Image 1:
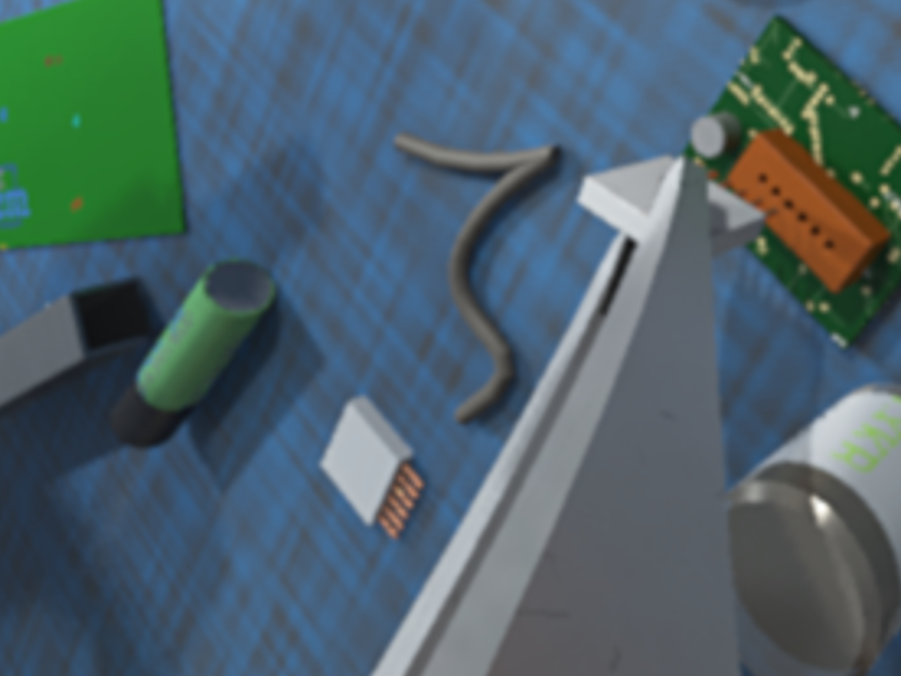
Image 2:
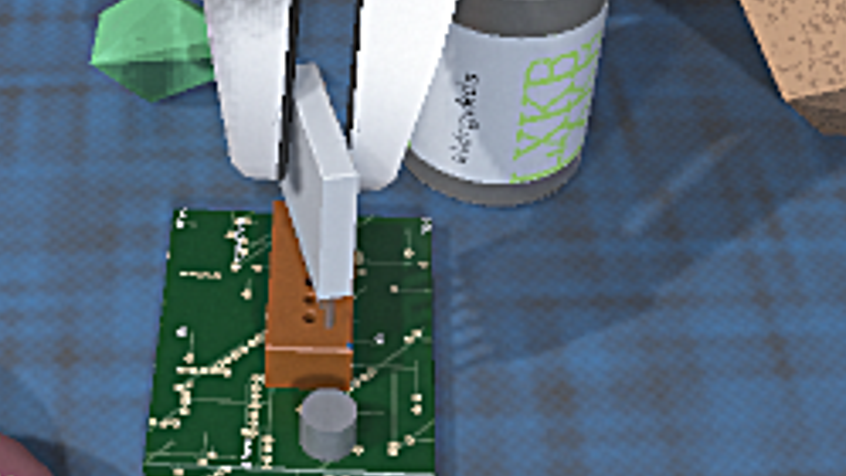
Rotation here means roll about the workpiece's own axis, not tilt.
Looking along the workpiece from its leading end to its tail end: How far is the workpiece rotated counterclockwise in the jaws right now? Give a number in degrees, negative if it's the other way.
-20

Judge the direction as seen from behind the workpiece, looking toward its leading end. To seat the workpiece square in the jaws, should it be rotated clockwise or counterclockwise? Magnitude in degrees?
clockwise, 20°

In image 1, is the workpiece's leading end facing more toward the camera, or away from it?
away
